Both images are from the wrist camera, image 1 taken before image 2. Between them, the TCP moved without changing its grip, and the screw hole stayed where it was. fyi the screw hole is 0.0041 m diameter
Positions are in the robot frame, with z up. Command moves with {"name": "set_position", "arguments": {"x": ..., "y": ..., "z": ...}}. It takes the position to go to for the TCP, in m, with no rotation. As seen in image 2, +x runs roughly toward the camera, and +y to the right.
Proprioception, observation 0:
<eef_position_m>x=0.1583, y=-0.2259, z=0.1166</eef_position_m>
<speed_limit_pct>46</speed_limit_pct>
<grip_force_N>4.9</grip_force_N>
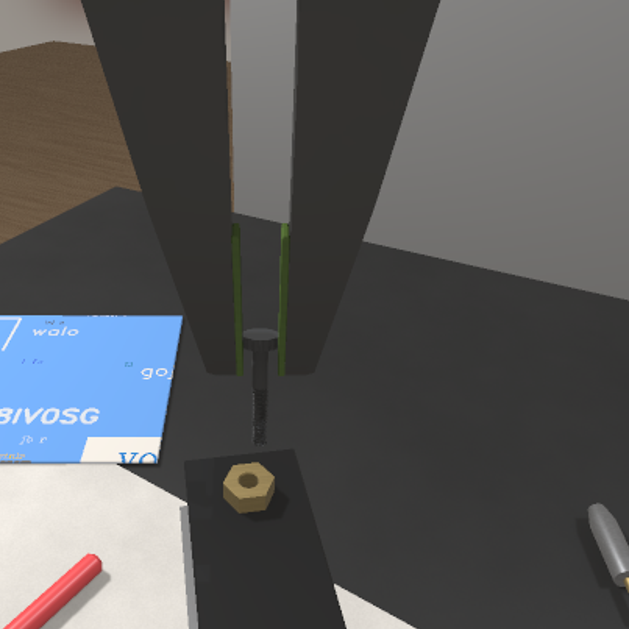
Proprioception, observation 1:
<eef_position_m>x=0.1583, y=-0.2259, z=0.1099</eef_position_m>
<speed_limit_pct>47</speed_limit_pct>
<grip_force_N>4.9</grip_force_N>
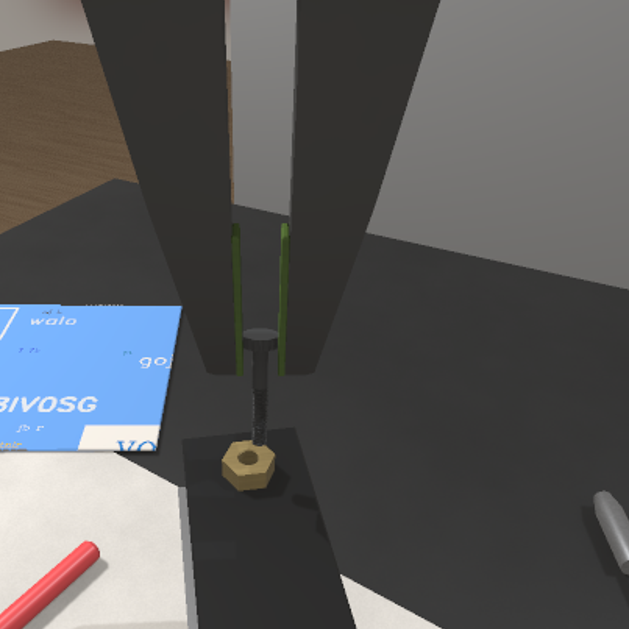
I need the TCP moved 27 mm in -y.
{"name": "set_position", "arguments": {"x": 0.1583, "y": -0.2529, "z": 0.1099}}

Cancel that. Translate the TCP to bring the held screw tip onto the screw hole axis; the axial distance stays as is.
{"name": "set_position", "arguments": {"x": 0.1559, "y": -0.2277, "z": 0.1099}}

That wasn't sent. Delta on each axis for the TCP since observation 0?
x=0.0000, y=0.0000, z=-0.0067
